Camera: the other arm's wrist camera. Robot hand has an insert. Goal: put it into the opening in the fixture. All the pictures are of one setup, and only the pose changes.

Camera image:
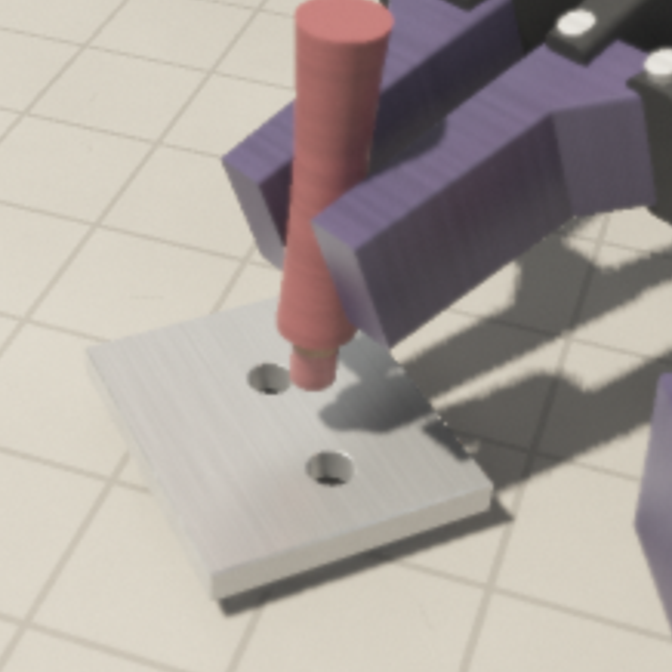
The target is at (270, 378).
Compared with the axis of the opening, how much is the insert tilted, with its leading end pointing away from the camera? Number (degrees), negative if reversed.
-0.4

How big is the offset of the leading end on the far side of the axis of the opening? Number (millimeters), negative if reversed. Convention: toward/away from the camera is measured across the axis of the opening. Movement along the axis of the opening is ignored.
-10.2

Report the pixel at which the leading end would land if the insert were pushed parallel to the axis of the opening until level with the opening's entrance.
(309, 426)

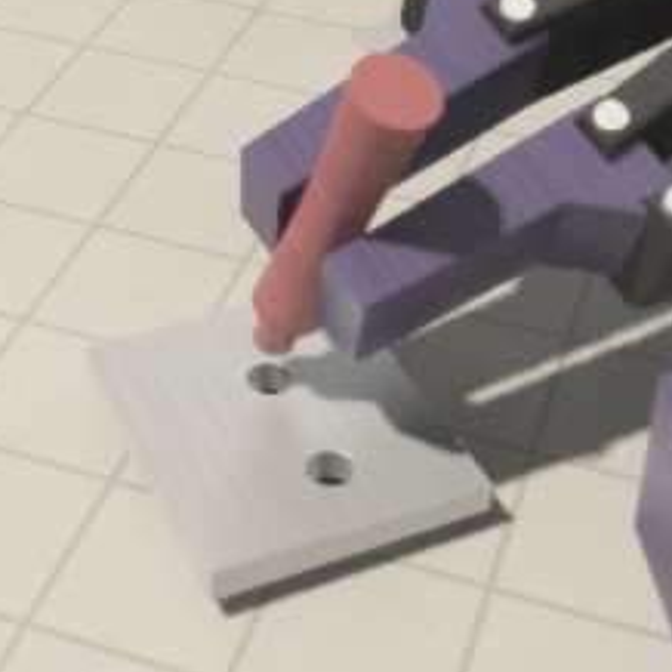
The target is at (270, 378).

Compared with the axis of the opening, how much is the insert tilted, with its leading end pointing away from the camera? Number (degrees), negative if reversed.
16.9

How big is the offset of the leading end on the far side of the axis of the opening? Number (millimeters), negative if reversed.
0.1

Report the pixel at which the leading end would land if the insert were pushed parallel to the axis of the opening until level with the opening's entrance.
(271, 377)

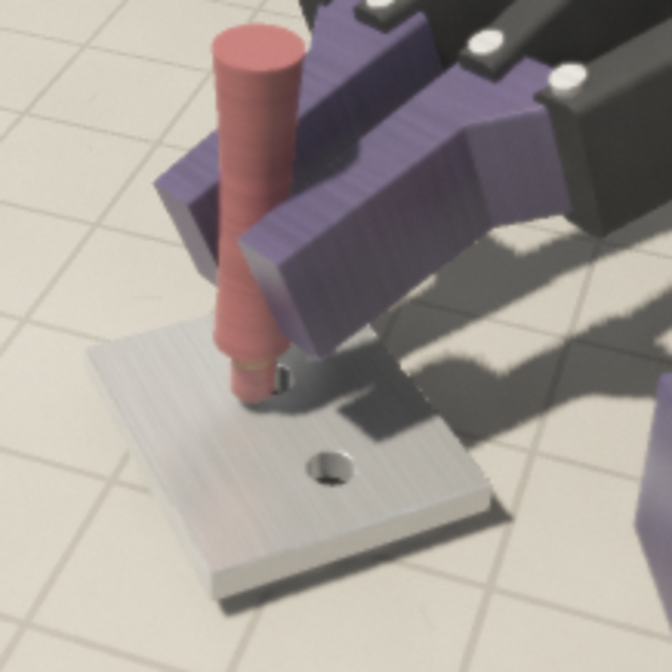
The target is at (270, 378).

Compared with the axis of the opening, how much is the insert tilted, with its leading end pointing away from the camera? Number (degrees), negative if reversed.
-0.5

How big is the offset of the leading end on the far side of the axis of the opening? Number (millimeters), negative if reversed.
-5.6

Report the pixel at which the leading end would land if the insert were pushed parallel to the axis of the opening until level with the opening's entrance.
(251, 402)

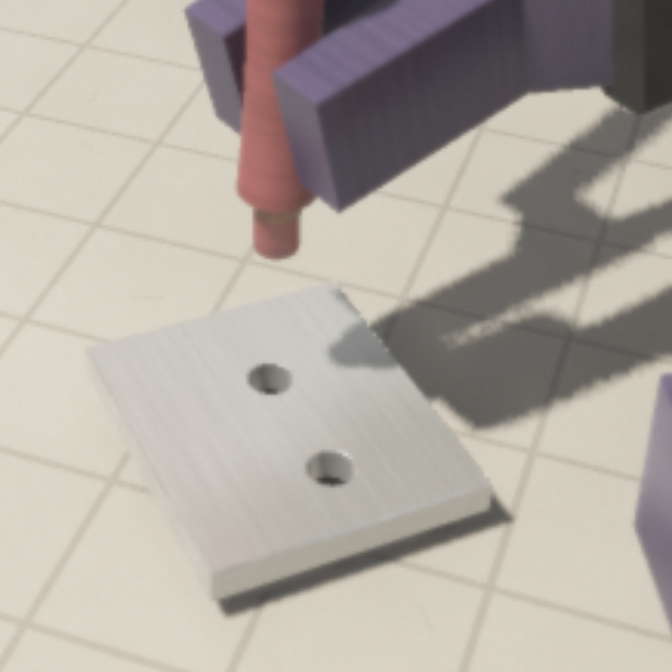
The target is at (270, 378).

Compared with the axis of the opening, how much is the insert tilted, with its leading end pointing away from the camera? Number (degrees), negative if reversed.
0.0

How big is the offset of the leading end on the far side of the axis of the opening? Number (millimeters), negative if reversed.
0.0

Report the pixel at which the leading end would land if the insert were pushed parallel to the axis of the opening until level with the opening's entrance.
(270, 378)

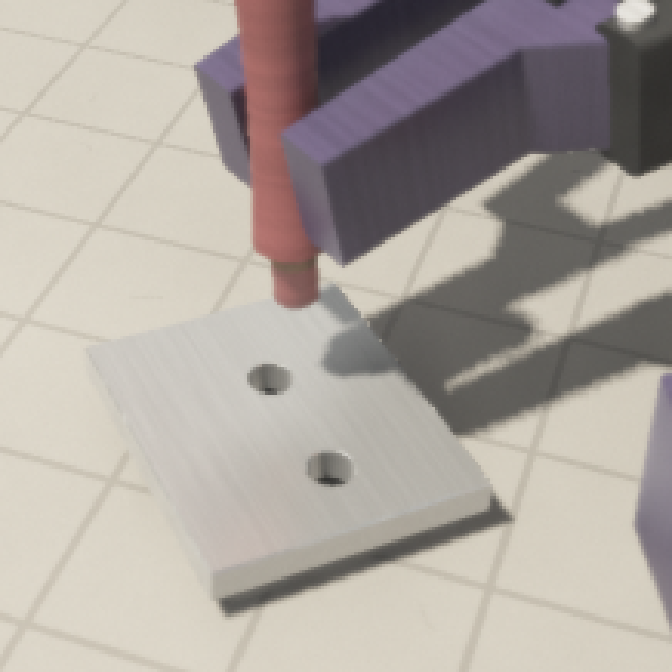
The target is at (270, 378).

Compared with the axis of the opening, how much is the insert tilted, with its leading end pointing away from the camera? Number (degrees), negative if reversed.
-3.6

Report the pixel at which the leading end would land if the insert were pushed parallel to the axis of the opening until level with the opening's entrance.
(292, 378)

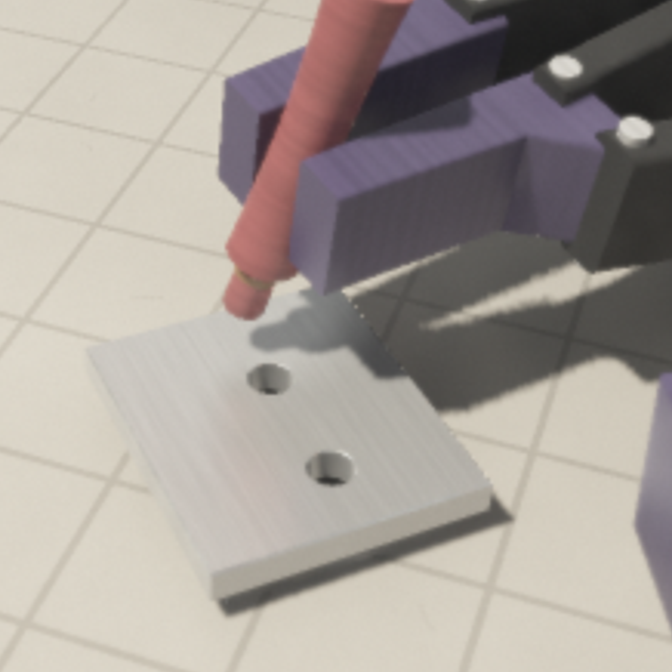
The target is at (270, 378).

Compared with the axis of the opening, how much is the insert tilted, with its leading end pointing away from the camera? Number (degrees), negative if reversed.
-1.0

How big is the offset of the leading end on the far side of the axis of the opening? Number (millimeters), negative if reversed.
7.3

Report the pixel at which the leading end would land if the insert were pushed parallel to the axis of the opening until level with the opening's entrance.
(242, 346)
